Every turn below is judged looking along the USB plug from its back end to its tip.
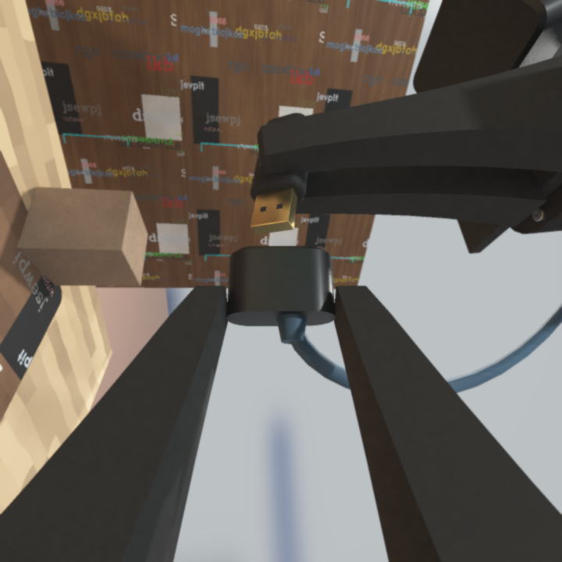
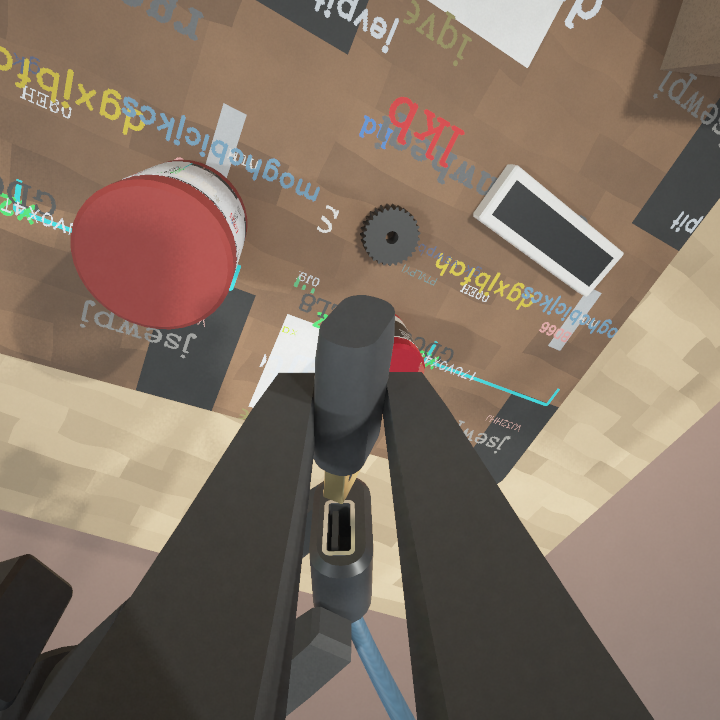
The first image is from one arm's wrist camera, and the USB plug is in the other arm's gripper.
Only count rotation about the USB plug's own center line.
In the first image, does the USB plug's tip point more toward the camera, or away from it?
toward
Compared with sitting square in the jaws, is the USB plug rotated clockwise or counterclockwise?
clockwise
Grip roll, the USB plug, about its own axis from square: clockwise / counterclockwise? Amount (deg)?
clockwise, 24 degrees
